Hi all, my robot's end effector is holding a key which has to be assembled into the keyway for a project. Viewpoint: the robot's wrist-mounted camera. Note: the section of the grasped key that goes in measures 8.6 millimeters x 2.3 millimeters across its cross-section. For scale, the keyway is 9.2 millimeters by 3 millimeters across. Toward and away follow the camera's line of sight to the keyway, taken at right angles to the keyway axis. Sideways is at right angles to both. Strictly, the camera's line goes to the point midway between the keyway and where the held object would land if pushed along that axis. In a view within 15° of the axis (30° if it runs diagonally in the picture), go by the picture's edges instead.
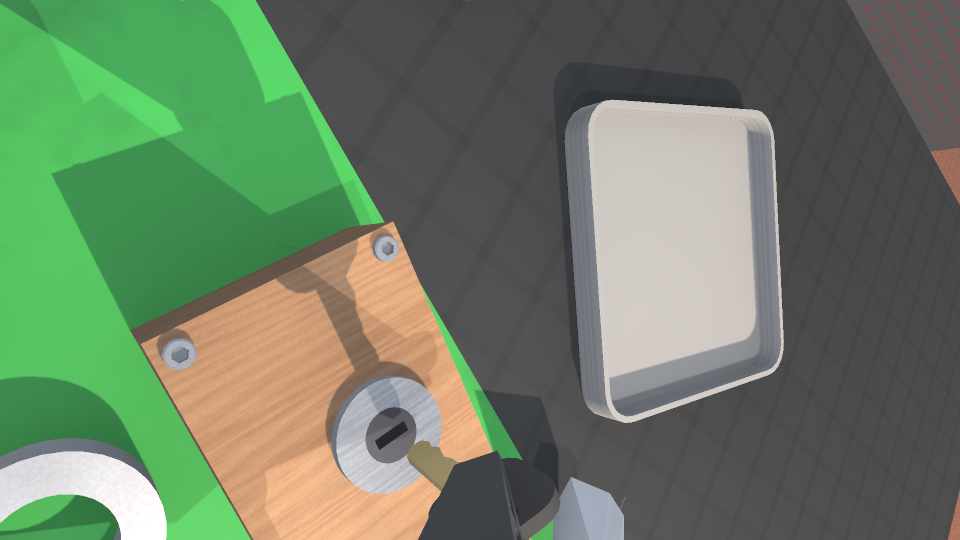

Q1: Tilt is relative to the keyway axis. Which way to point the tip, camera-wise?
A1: Toward the camera.
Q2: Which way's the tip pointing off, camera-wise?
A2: Away from the camera.
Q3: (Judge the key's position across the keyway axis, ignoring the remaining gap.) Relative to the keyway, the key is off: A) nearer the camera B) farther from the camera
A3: B
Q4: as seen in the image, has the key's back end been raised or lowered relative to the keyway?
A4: it's been lowered.
